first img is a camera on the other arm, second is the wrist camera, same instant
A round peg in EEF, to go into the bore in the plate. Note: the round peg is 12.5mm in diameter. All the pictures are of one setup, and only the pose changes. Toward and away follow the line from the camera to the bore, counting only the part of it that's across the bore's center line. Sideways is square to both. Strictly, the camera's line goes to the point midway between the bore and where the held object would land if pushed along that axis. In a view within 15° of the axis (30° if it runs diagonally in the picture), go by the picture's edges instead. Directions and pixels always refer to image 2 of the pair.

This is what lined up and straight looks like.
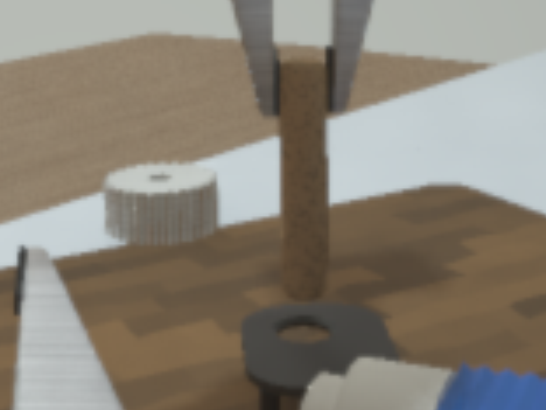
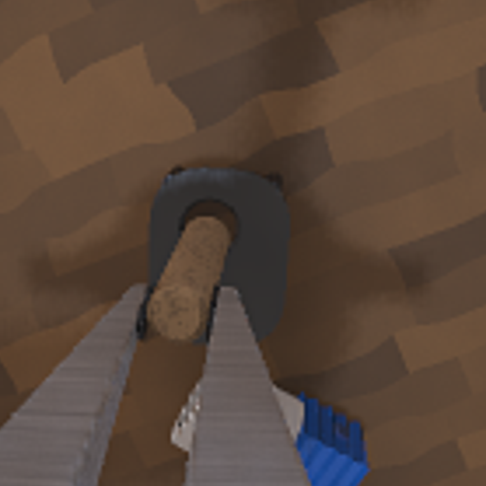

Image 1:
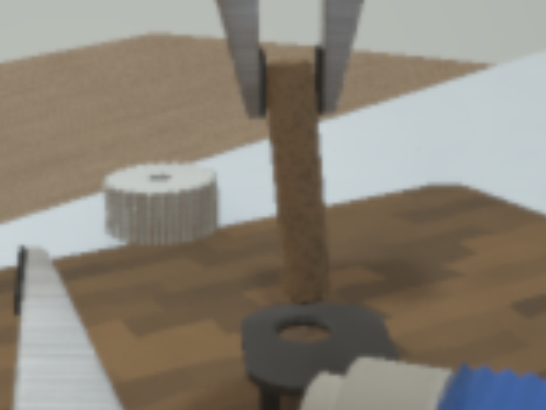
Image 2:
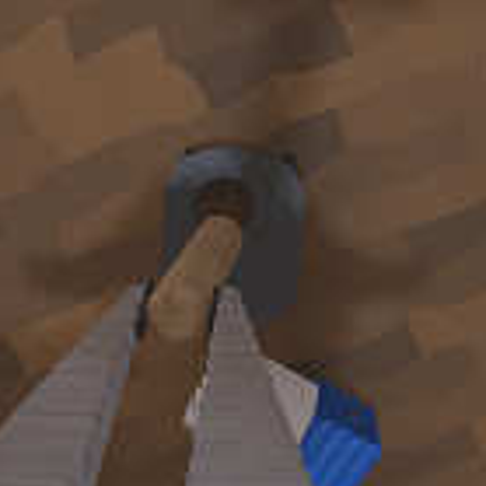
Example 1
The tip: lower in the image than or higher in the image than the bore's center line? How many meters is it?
Lower, 0.005 m
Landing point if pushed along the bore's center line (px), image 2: (223, 227)

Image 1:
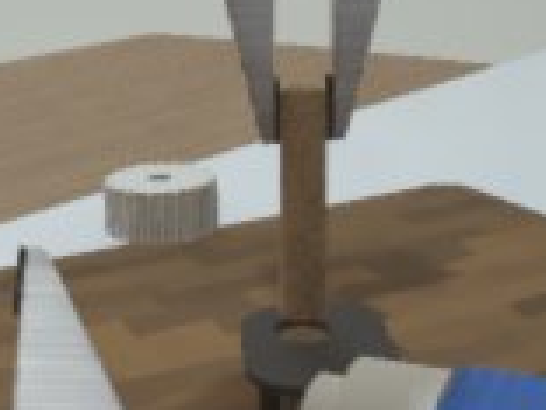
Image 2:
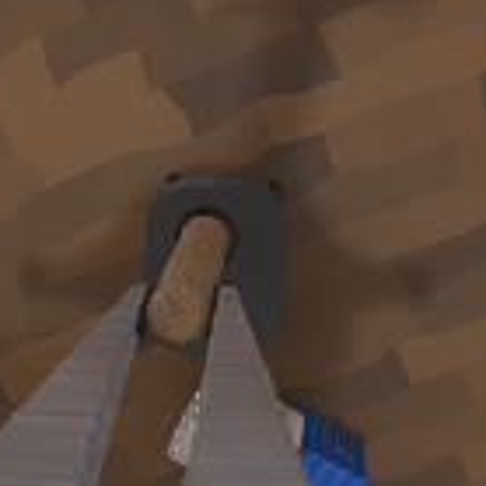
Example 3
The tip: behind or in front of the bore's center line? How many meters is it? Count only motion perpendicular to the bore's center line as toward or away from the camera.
In front, 0.001 m
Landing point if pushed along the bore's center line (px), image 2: (206, 234)

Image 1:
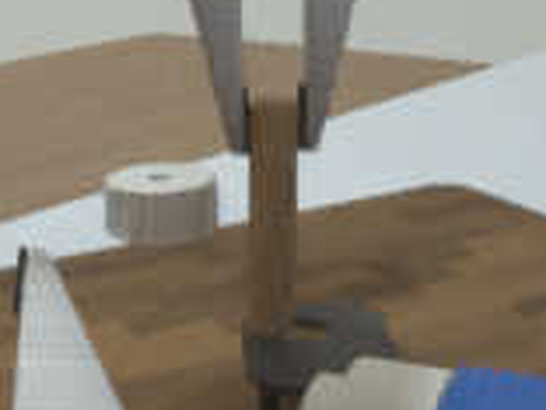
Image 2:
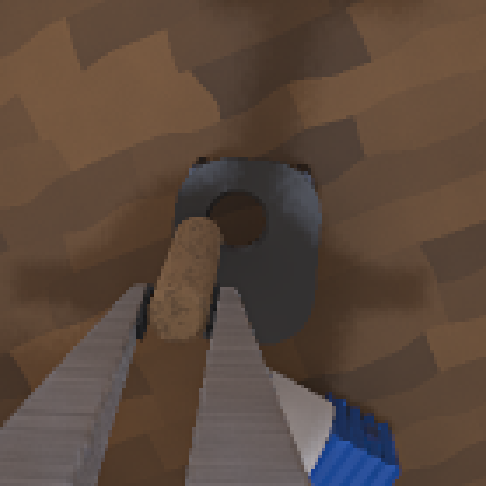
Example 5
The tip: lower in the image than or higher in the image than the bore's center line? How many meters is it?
Lower, 0.004 m
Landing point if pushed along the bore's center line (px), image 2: (199, 236)
